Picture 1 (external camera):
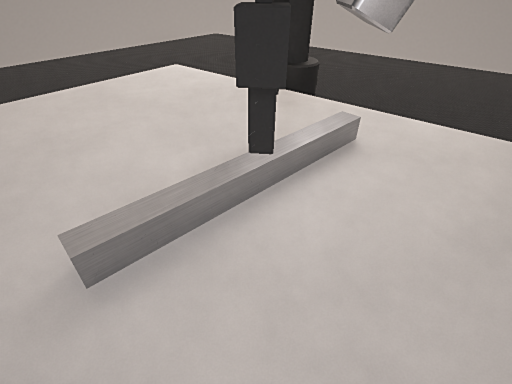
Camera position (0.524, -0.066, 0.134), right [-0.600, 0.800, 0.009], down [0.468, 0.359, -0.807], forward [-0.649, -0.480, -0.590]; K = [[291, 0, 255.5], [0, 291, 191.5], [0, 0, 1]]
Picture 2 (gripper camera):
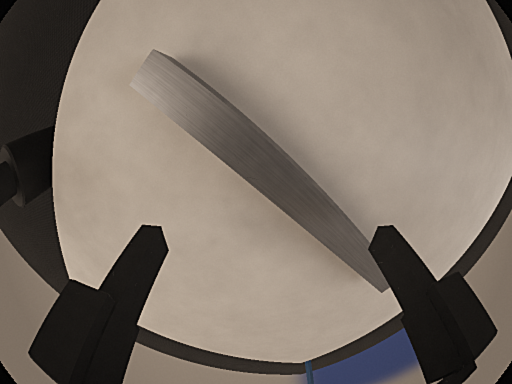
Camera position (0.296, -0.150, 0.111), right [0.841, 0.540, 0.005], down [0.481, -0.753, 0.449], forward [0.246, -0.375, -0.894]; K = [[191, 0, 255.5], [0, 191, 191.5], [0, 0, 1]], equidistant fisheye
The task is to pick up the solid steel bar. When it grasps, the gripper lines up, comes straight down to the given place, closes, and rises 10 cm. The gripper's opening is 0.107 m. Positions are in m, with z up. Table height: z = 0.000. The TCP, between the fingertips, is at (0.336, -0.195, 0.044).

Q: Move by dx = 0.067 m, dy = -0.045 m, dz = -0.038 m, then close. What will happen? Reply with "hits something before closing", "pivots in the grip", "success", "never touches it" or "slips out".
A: hits something before closing
